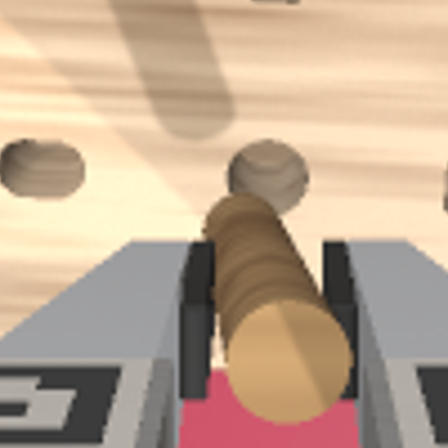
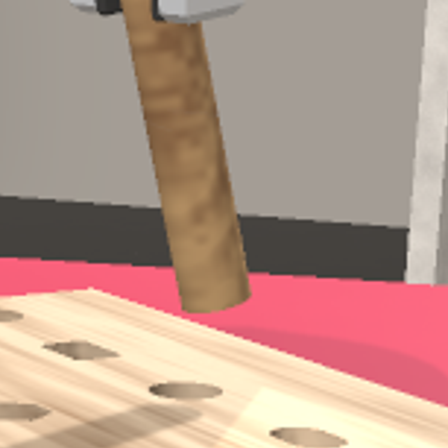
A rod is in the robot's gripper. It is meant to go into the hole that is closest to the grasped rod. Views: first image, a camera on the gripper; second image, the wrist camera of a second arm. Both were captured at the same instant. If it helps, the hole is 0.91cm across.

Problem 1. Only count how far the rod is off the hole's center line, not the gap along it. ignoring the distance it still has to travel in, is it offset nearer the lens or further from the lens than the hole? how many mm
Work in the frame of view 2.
nearer the lens, 0.9 mm
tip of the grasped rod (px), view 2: (216, 301)
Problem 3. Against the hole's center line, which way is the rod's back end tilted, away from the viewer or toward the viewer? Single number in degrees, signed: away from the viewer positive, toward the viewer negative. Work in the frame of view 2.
-5
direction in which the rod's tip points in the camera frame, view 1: [-0.06, -0.15, 0.99]
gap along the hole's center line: 11.2 mm
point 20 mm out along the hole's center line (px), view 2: (192, 224)
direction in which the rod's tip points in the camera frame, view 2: [0.23, 0.88, 0.41]
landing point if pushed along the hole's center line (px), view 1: (243, 196)
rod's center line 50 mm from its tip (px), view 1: (272, 318)
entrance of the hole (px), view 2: (185, 390)
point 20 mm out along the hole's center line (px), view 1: (267, 245)
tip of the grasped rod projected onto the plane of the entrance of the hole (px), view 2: (212, 393)
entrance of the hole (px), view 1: (267, 178)
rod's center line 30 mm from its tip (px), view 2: (168, 49)
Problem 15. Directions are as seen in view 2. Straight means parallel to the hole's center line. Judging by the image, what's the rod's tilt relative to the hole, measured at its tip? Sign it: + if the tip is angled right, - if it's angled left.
13°
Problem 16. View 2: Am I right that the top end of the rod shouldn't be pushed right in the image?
No
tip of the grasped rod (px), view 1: (242, 232)
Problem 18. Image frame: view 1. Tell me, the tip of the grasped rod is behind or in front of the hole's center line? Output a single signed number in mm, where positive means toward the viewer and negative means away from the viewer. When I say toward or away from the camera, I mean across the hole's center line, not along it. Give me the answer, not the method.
-2.1
